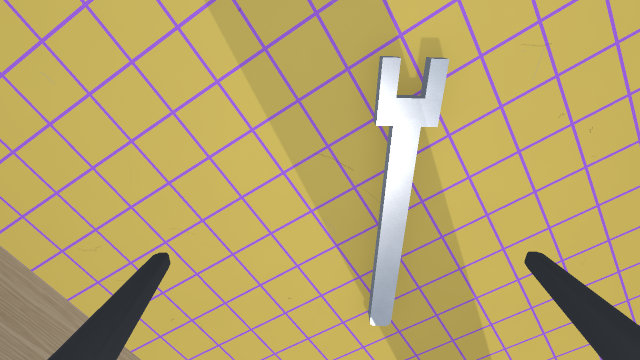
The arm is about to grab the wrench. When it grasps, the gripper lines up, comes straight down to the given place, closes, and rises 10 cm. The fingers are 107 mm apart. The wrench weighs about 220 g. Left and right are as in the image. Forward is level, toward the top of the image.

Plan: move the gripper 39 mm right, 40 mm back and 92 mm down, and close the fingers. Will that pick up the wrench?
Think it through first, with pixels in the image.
Open fingertips: [307, 216] and [486, 216]
Their height above the table: 12 mm
Way in: clear.
Between the pads: nothing. They close 3 mm short of it.
Answer: No.

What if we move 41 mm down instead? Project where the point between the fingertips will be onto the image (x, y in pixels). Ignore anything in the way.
[339, 196]

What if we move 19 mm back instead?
[346, 305]

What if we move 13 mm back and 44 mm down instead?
[338, 220]

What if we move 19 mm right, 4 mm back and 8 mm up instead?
[418, 288]

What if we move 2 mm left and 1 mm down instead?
[341, 255]

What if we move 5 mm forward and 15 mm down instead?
[345, 218]

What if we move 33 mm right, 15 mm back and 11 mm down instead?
[437, 273]

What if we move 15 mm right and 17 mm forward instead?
[402, 208]
